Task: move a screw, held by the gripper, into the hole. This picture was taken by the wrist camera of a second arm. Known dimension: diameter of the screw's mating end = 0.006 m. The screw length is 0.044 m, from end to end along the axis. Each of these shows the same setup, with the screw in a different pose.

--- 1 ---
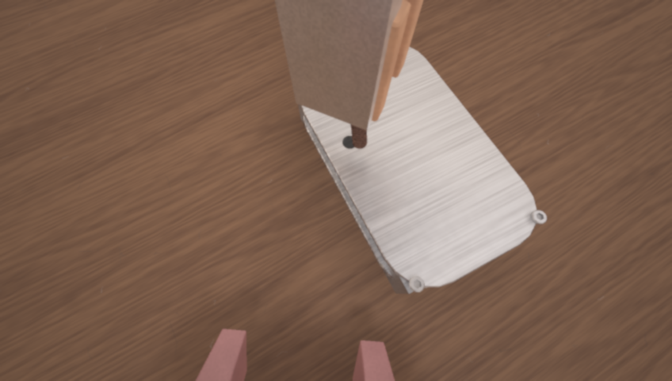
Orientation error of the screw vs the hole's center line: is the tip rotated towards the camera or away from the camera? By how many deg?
4° towards
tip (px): (360, 143)

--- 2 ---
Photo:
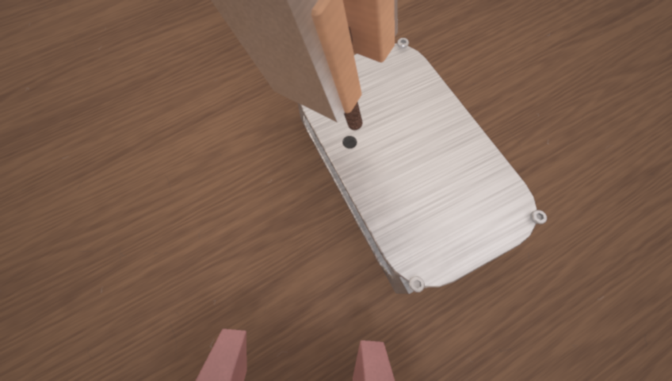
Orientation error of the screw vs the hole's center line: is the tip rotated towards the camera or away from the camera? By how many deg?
5° away
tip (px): (355, 123)

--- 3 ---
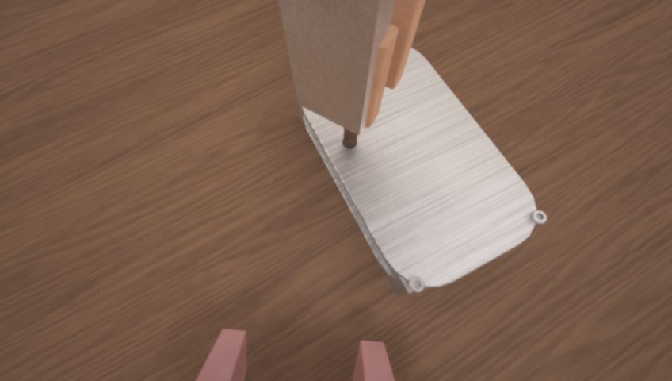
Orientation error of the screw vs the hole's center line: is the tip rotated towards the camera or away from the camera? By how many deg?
0°
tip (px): (350, 139)
